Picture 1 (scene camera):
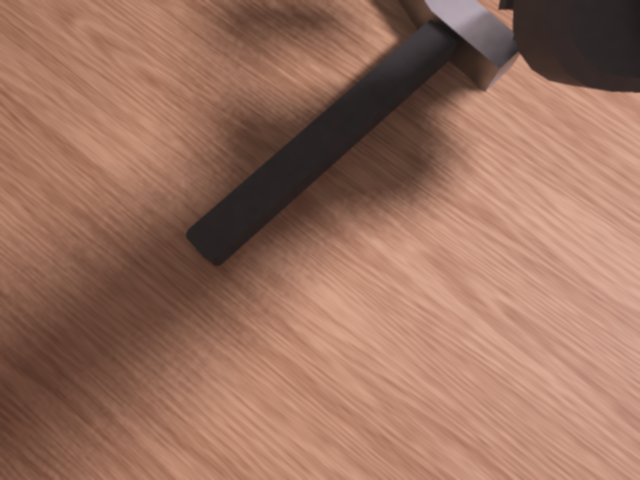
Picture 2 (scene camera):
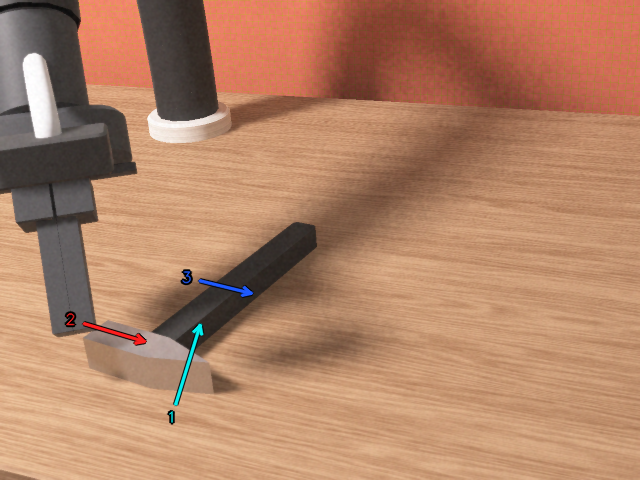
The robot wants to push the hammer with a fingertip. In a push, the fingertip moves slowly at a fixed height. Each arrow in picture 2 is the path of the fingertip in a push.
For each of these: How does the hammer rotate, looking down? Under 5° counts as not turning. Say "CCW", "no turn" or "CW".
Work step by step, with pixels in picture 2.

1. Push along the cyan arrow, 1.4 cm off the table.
Center of mass: [155, 347]
Path: [175, 404] to [200, 325]
Looking along the push, its line passes 2.6 cm right of the center of mass.
Pushing on the right turns it counterclockwise.
Answer: CCW
